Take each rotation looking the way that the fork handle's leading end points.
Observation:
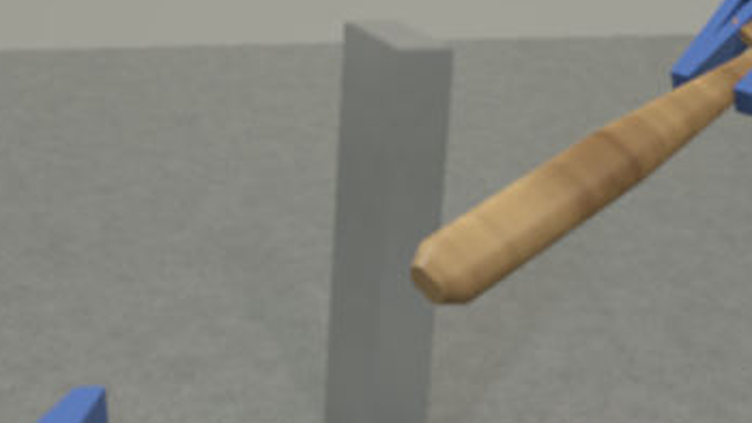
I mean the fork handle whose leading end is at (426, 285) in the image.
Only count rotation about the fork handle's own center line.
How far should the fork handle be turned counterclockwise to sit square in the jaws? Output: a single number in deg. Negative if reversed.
-27
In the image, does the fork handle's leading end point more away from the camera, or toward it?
toward
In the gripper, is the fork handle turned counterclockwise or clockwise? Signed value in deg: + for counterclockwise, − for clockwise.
27
